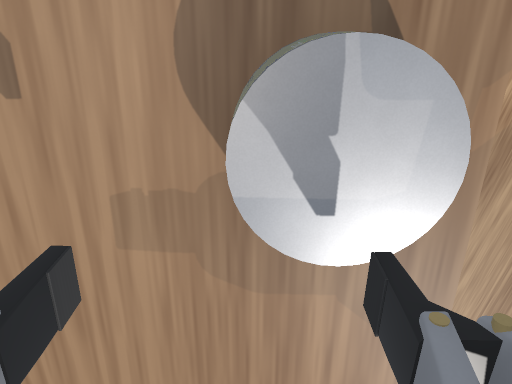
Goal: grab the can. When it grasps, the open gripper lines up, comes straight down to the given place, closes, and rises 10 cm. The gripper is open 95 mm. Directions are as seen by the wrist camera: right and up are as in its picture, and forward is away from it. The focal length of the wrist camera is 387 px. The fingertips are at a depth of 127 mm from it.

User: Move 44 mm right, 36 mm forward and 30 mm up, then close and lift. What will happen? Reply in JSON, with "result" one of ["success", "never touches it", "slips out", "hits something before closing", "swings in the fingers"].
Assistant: {"result": "success"}

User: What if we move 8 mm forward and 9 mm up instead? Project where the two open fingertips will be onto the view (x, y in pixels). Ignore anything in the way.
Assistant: (87, 242) and (360, 248)

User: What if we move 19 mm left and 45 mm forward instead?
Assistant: (80, 252) and (294, 256)

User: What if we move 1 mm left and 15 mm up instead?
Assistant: (72, 227) and (362, 233)

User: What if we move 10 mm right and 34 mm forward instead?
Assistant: (139, 256) and (368, 261)

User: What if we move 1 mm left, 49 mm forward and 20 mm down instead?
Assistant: (124, 295) and (334, 299)

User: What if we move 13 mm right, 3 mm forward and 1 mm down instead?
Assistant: (118, 275) and (401, 280)
